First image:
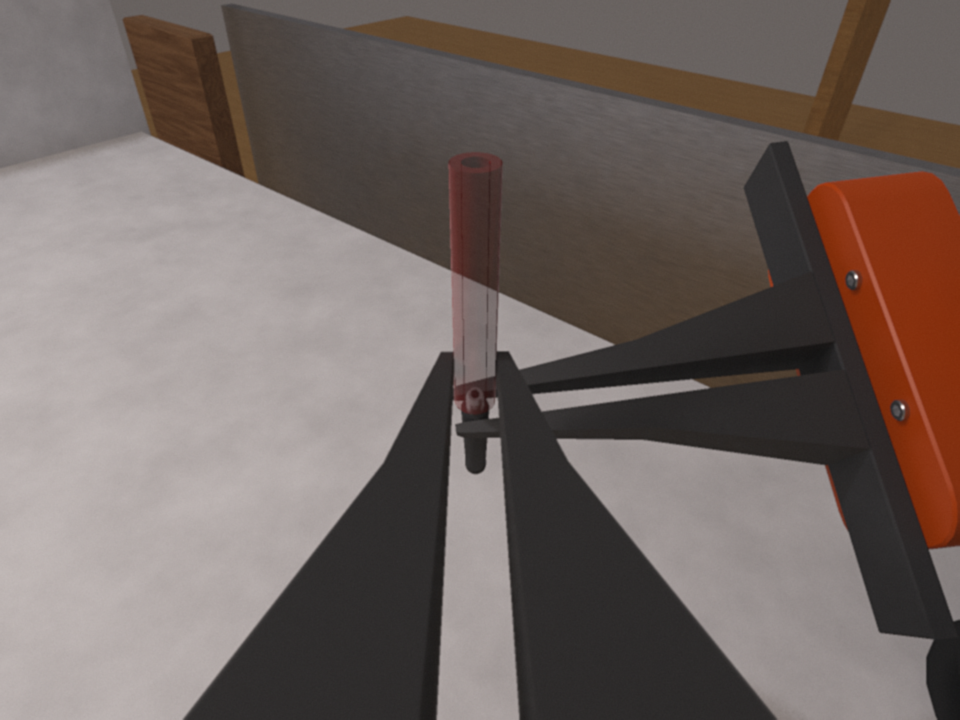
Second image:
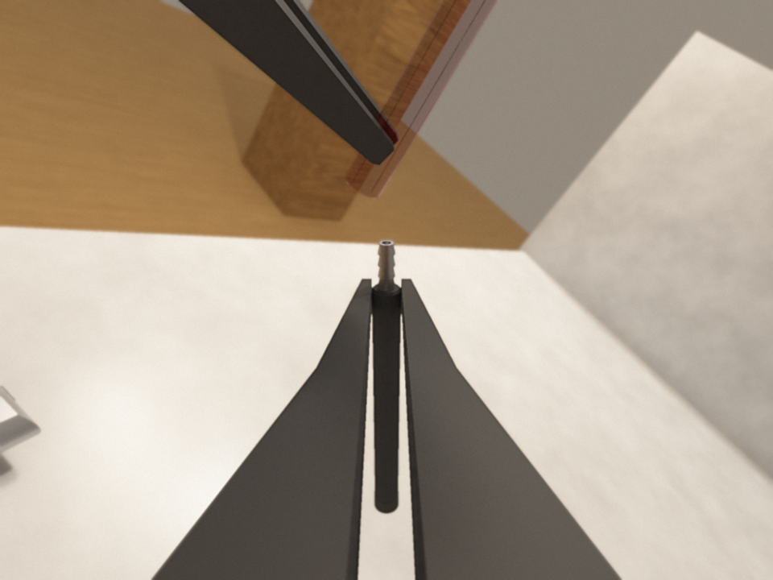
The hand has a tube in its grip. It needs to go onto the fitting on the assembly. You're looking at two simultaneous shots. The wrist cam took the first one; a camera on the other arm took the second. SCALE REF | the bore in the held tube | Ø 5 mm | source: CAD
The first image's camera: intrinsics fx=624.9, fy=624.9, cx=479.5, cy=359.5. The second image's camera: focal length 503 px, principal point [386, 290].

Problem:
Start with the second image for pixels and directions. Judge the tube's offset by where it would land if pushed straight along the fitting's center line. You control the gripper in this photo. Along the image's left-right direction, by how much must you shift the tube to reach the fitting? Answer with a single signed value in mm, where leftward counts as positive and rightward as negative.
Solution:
-5.7 mm
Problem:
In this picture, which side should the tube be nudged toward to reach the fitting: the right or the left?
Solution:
It should be nudged toward the right.
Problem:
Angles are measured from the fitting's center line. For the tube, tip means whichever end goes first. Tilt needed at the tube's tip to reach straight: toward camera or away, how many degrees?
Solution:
Toward, 5°
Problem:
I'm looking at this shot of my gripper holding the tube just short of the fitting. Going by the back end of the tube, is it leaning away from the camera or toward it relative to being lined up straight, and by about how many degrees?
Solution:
Toward the camera, 5°
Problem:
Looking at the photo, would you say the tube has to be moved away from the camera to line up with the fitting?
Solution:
No
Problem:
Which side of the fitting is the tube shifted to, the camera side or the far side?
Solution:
The far side, 0.8 mm.
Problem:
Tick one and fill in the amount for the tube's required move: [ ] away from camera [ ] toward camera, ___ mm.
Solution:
Toward camera, 0.8 mm
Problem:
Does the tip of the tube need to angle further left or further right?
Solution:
Further right
